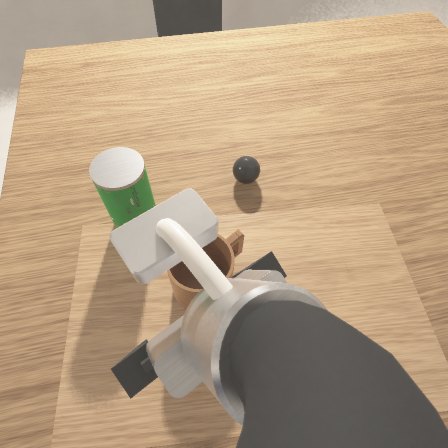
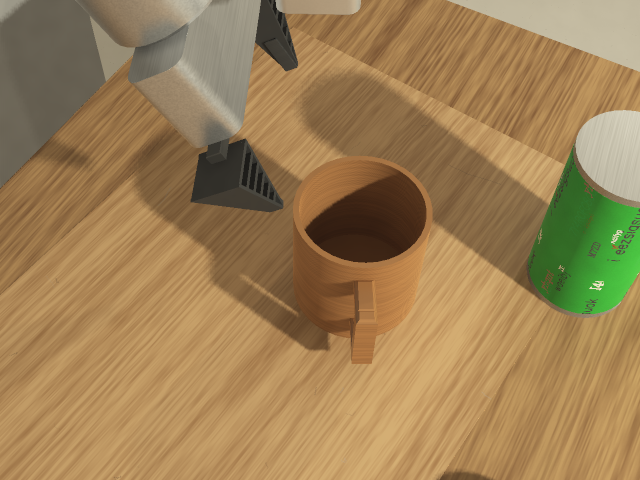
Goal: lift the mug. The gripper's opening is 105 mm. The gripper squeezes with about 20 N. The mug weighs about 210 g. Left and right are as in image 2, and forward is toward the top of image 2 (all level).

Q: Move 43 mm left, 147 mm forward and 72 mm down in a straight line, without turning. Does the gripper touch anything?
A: No.
